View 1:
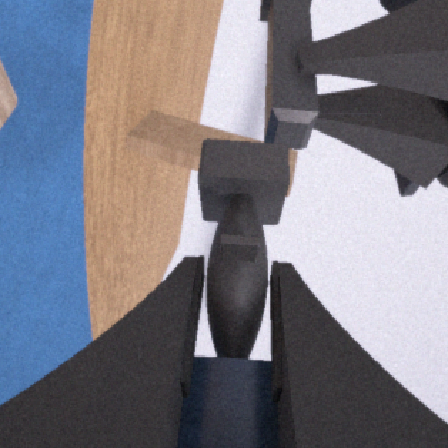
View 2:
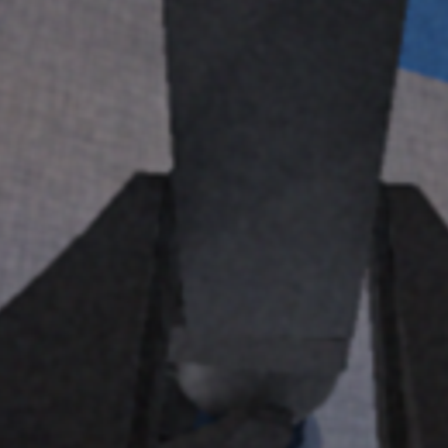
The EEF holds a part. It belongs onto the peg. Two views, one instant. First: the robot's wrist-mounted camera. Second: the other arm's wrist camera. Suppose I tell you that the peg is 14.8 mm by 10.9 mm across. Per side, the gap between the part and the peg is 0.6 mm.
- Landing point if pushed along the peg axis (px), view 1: (246, 128)
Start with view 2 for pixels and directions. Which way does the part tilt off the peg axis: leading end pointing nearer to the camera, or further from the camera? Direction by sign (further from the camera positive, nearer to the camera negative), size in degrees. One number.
0
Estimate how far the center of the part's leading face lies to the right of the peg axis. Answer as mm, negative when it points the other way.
-1.5
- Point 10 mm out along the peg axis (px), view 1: (290, 172)
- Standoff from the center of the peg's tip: 10.9 mm
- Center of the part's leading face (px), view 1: (244, 168)
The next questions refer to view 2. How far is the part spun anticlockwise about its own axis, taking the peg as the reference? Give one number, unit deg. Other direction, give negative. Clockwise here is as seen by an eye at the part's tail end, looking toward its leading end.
2
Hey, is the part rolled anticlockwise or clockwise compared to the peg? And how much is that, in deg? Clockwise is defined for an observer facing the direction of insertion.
2 deg anticlockwise
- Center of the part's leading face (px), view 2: (257, 266)
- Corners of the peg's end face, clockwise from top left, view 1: (278, 120), (309, 123), (300, 149), (272, 147)
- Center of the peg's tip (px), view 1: (290, 136)
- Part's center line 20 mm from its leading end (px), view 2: (256, 350)
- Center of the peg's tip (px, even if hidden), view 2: (271, 296)
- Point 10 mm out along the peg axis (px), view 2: (269, 345)
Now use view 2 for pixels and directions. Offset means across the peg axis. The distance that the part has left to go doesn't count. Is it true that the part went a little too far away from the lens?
Yes
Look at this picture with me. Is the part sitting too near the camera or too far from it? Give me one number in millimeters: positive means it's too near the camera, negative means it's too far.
-10.4 mm
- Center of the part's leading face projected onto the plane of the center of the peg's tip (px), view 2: (258, 209)
